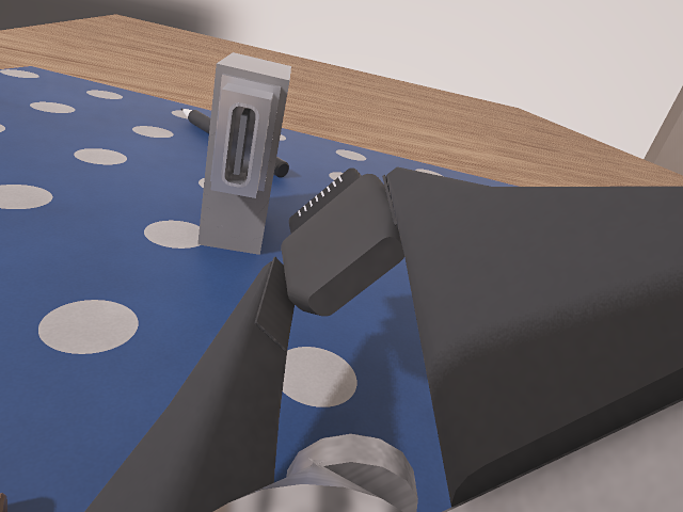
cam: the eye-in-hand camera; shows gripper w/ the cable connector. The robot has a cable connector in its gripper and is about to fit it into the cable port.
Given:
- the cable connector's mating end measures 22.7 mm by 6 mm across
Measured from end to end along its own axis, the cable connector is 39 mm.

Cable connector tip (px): [325, 201]
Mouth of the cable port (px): [239, 146]
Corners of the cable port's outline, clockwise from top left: [233, 104], [256, 109], [245, 185], [223, 181]
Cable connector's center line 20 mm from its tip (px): [339, 234]
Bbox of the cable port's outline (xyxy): [223, 104, 256, 185]
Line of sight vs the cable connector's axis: 24°
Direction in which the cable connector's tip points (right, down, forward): [-0.18, -0.48, 0.86]
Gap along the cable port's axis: 26.6 mm
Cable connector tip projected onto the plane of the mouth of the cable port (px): [321, 170]
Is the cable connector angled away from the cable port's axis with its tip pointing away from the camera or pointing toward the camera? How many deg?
0°
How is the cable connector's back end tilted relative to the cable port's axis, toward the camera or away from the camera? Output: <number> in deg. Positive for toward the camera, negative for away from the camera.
0
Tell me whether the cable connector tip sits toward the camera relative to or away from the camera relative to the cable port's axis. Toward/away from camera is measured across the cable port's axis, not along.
Away
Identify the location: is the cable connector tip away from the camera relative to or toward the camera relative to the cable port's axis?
Away
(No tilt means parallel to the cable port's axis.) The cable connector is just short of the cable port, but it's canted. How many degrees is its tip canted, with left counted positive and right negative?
+6°
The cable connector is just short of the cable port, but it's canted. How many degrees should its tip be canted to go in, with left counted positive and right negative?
-6°
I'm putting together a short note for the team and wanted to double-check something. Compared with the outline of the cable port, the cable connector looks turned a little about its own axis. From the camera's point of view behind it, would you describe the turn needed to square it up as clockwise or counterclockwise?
Counterclockwise
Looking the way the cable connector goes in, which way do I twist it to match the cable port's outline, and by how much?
Counterclockwise, 38°
